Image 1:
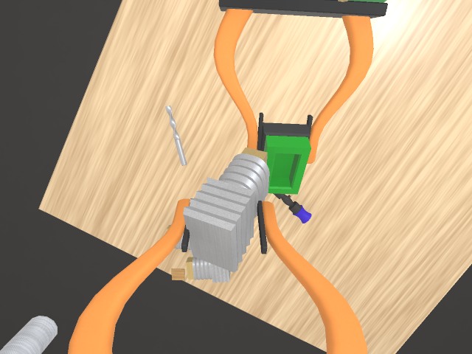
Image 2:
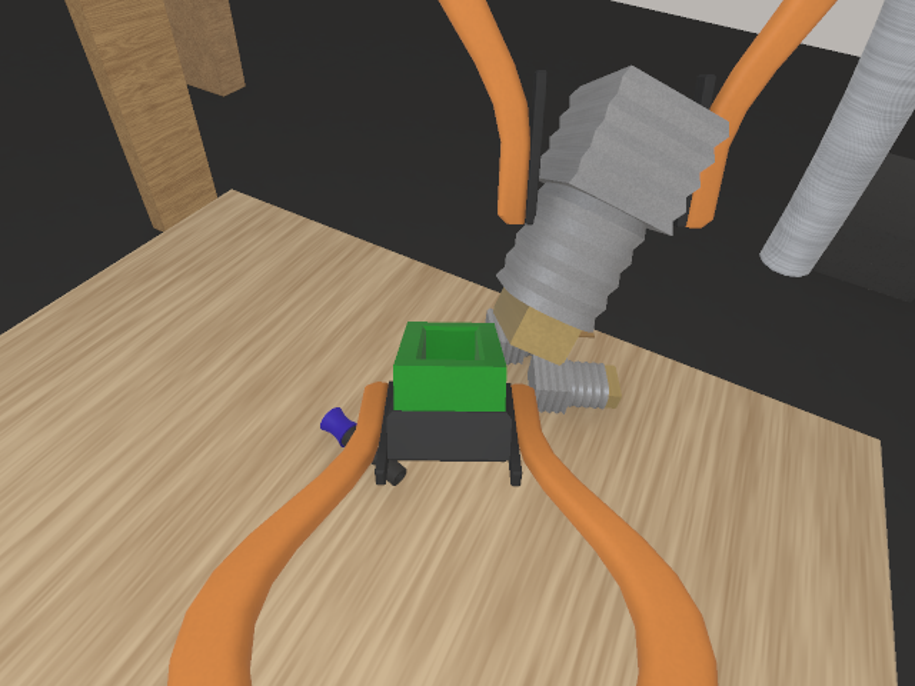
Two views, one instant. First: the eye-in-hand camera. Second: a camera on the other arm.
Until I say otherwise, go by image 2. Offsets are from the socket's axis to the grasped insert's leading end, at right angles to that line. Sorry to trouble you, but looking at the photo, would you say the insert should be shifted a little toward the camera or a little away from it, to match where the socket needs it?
away

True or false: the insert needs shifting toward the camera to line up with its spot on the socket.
False
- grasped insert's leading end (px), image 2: (523, 336)
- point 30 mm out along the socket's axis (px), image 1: (290, 209)
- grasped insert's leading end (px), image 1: (256, 167)

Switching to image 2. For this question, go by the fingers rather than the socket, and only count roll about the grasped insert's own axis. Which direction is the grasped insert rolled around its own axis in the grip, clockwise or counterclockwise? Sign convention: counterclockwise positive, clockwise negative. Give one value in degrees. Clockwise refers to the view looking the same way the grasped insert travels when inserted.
5

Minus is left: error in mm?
19 mm

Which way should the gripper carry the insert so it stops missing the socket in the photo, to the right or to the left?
It should carry it to the left.
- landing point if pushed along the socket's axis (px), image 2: (522, 349)
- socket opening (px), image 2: (450, 341)
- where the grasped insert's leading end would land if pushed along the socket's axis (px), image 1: (256, 163)
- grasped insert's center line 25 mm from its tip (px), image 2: (570, 246)

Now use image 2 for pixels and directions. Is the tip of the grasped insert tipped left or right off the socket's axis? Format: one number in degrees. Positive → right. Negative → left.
-24

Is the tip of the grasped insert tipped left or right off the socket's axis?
left
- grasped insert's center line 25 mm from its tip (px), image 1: (240, 194)
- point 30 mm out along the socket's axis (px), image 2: (452, 225)
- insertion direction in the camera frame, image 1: [0.00, -0.69, 0.72]
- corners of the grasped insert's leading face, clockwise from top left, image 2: (493, 312), (534, 330), (559, 365), (510, 344)
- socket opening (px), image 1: (283, 172)

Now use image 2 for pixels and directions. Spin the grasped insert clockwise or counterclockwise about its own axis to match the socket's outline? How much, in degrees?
5 degrees clockwise
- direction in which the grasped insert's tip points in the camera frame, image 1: [0.40, -0.61, 0.68]

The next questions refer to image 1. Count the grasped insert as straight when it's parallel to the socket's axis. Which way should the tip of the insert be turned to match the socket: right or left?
Left

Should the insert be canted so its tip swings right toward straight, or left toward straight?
Left
